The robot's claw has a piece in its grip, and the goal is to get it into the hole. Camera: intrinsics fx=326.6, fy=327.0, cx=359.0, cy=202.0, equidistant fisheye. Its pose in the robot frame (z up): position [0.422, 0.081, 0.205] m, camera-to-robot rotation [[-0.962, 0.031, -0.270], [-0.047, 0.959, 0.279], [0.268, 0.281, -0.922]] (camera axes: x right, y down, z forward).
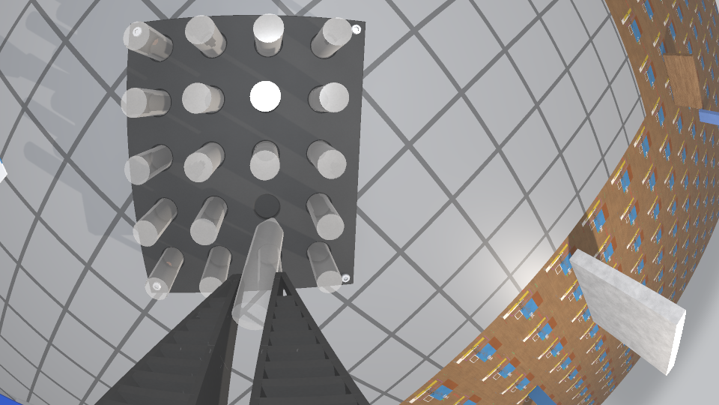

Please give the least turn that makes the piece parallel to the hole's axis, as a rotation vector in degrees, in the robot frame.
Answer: [10, -9, 0]

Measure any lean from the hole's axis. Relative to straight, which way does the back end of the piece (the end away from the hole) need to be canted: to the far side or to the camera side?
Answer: Camera side

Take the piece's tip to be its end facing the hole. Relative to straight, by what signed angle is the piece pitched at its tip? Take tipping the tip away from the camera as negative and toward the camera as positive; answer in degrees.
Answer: +10°

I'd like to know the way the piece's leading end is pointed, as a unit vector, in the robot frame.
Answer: [-0.15, -0.17, -0.97]

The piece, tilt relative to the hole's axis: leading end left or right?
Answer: right

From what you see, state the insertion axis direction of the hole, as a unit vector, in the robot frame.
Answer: [0.00, 0.00, -1.00]

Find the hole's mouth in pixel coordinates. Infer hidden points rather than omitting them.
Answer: (266, 207)

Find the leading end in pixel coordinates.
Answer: (272, 220)

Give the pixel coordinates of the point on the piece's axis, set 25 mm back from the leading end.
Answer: (265, 250)

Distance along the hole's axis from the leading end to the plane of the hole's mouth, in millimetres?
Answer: 25.1 mm

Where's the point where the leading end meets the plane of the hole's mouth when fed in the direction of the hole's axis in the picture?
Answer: (271, 205)

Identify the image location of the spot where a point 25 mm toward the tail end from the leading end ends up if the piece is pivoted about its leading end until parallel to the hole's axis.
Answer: (273, 241)
